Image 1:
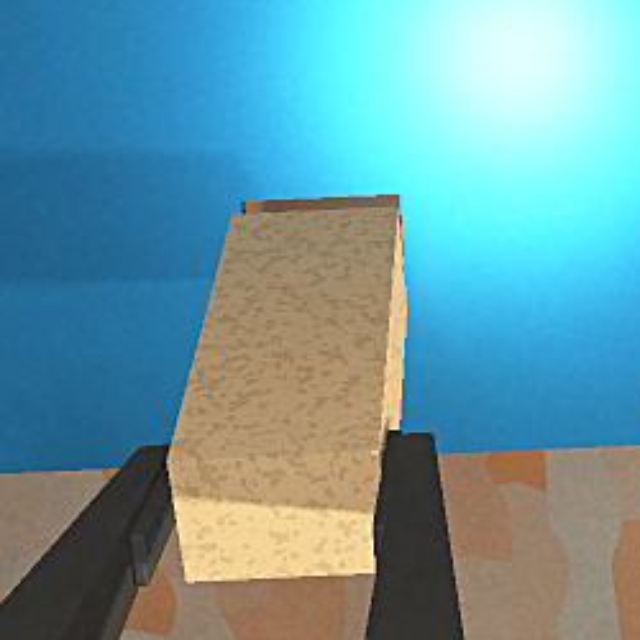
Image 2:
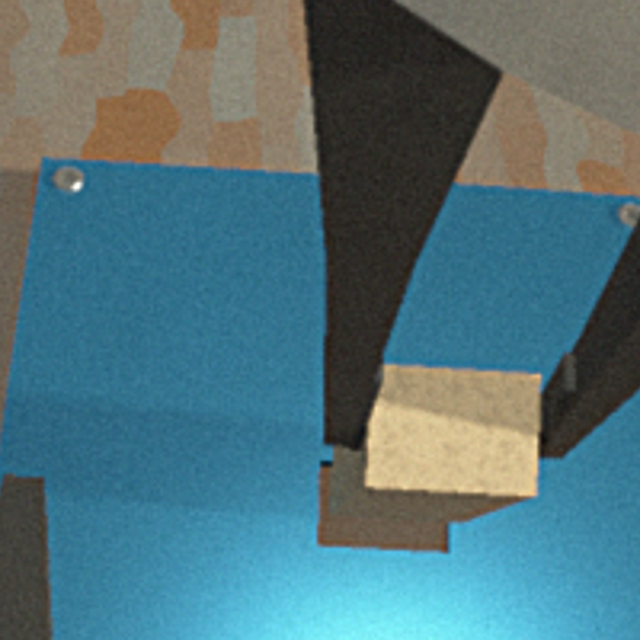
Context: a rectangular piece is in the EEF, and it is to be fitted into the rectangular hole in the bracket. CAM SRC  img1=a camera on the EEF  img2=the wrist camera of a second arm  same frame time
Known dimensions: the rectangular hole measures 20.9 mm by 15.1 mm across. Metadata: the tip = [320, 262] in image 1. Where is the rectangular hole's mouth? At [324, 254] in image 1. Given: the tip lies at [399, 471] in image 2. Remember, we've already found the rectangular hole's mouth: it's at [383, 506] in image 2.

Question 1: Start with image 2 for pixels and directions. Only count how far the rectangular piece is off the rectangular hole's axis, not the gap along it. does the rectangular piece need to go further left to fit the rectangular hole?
yes

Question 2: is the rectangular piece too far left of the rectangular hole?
no

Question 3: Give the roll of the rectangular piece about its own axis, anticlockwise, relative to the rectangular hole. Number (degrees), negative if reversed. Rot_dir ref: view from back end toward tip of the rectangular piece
0.0

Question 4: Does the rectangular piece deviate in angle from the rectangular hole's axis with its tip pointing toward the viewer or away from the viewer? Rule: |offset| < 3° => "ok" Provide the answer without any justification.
Away

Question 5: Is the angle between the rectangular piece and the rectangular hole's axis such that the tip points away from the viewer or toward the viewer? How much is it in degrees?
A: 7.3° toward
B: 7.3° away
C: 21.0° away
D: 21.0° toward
C

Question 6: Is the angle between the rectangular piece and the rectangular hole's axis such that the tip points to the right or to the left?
Left

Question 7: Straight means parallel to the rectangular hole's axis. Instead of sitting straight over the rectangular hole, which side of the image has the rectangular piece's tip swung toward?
Left
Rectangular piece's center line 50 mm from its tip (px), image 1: [283, 500]
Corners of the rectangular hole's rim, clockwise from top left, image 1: [241, 201], [400, 194], [406, 307], [248, 314]
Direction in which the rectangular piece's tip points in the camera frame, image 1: [-0.02, -0.46, 0.89]
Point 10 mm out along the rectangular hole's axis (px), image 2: [391, 478]
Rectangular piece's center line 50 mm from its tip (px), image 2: [450, 432]
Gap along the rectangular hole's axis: 11.8 mm
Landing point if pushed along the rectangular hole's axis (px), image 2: [389, 505]
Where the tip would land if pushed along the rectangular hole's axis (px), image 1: [330, 252]

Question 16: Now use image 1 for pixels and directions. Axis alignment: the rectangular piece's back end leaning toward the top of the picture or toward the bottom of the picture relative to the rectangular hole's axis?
Down
